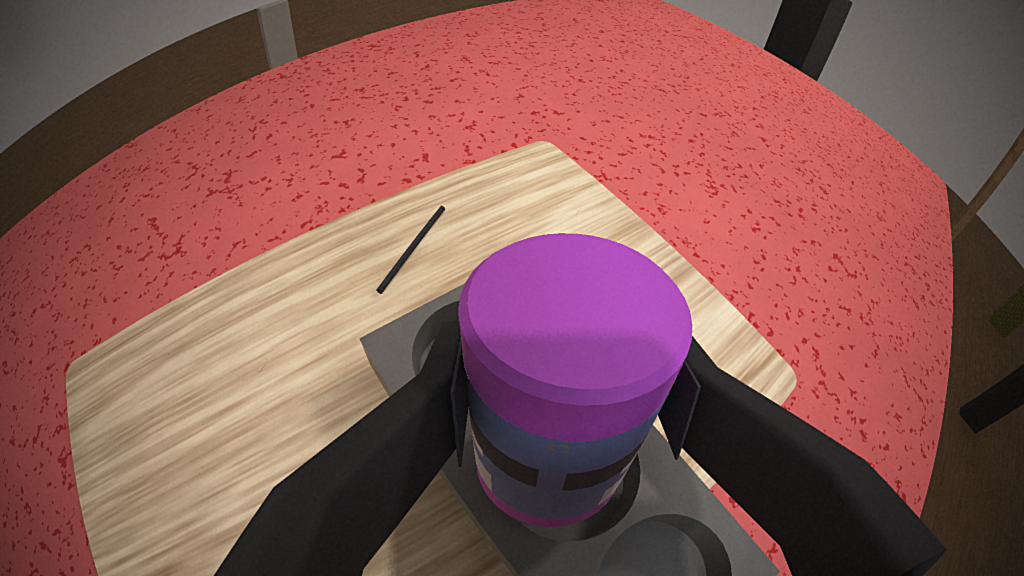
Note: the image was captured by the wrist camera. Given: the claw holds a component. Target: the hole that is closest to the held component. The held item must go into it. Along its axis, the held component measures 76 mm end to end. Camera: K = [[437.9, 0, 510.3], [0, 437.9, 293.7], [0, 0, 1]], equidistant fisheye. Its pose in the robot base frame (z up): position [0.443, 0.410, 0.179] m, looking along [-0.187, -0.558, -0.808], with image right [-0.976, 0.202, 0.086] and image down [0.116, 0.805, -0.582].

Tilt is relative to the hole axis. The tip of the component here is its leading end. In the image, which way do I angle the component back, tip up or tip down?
Tip up
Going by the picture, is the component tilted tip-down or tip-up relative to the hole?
tip-down
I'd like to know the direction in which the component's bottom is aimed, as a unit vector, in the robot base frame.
[-0.03, 0.20, -0.98]
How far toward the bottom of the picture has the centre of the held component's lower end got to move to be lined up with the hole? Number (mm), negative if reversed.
0.7
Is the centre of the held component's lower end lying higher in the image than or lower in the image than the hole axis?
Higher
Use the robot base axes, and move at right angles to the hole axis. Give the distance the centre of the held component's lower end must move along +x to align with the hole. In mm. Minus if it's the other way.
-9.0
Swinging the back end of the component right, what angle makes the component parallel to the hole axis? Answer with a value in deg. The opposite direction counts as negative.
4
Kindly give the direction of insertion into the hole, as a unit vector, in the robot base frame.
[0.00, 0.00, -1.00]
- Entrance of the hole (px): (570, 468)
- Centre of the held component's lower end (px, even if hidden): (549, 460)
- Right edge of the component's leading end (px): (614, 456)
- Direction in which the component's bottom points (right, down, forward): [-0.01, 0.73, 0.68]
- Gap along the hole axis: 9.9 mm
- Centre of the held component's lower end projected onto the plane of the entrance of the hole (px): (544, 466)
